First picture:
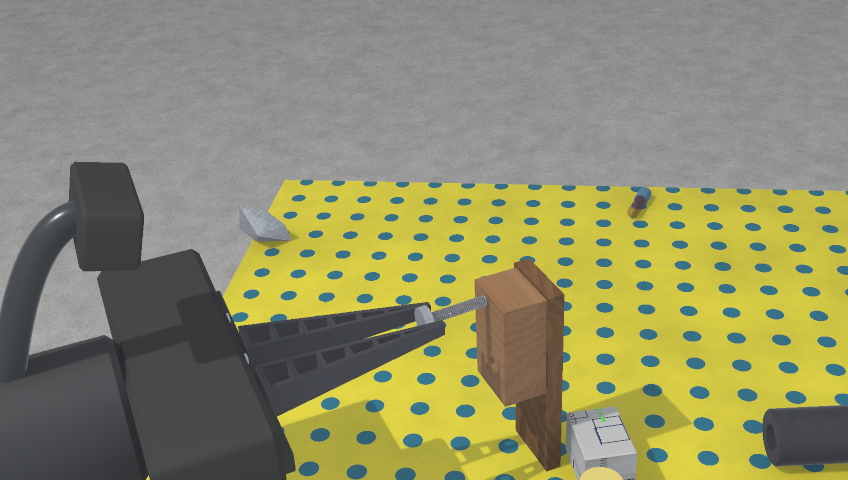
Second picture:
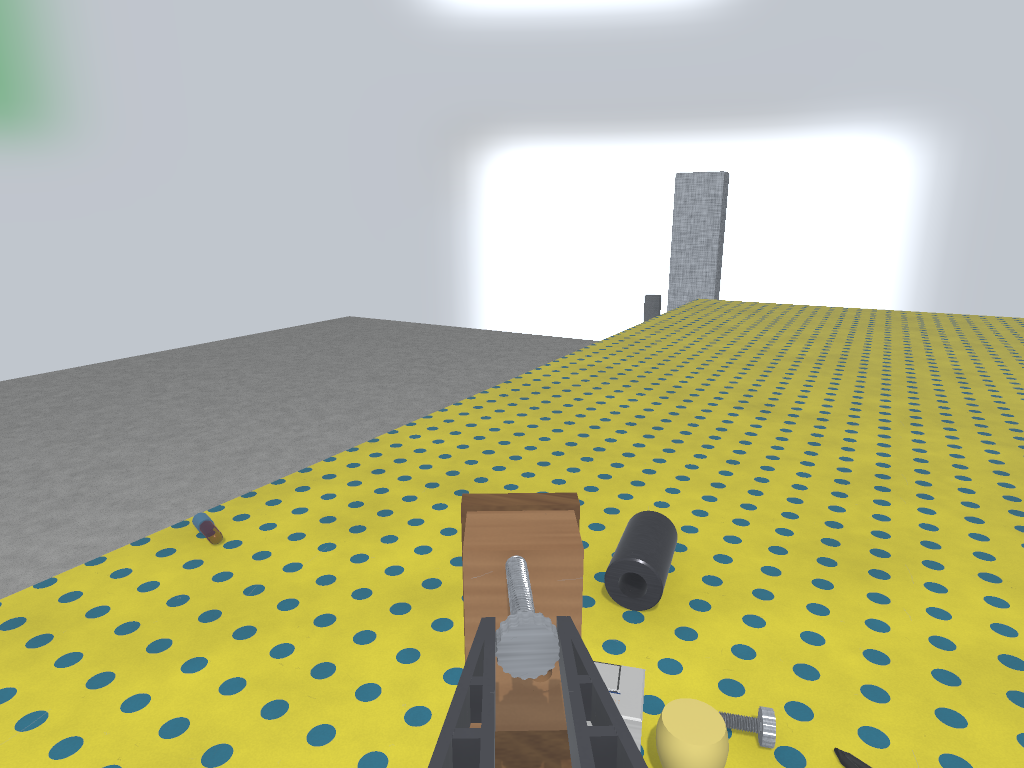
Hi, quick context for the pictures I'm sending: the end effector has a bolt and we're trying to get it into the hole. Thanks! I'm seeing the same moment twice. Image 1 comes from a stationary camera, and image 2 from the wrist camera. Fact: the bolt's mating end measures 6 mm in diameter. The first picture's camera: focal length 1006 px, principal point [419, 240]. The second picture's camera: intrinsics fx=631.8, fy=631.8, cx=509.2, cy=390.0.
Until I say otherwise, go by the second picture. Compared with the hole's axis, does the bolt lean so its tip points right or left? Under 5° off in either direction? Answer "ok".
ok

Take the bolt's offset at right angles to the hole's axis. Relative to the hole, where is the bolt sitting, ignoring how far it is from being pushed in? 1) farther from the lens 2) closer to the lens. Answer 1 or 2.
2

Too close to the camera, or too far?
Too close.

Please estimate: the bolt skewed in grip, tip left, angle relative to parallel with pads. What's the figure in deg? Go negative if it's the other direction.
2.7
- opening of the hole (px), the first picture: [492, 362]
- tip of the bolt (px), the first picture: [484, 300]
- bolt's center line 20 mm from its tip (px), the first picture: [449, 312]
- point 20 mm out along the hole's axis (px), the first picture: [457, 373]
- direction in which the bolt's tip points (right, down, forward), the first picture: [0.90, -0.27, 0.34]
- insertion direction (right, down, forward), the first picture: [0.92, -0.25, 0.30]
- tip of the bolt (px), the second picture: [516, 564]
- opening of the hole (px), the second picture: [540, 672]
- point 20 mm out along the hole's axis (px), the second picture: [545, 726]
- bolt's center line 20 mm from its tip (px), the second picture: [522, 608]
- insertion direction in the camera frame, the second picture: [-0.02, -0.27, 0.96]
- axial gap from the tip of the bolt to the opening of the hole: 0.3 mm
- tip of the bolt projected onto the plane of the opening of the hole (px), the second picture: [516, 564]
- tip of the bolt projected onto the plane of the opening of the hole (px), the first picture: [485, 300]

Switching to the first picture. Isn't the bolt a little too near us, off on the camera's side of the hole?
Yes

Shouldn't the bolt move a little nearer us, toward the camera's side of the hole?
No

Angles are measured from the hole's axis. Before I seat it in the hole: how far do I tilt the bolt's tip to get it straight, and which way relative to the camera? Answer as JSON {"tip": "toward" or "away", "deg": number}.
{"tip": "toward", "deg": 2.1}

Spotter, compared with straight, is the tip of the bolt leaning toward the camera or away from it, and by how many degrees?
Away from the camera, 2.1°
